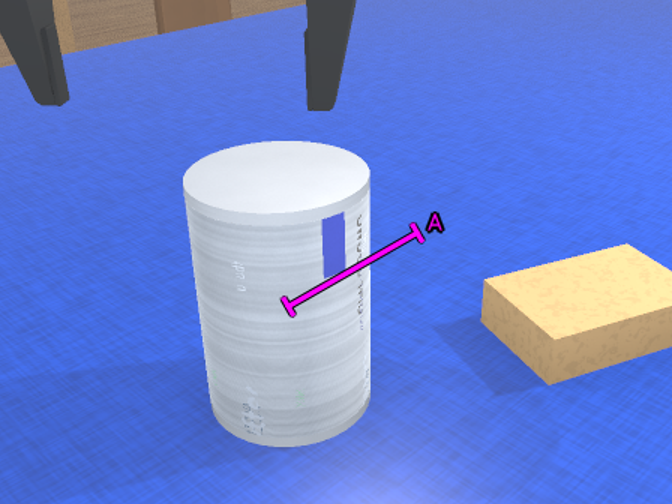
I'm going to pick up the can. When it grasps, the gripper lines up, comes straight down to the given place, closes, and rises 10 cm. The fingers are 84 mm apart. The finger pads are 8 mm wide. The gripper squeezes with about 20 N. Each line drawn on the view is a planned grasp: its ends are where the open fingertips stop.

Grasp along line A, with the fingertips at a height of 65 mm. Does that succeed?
No
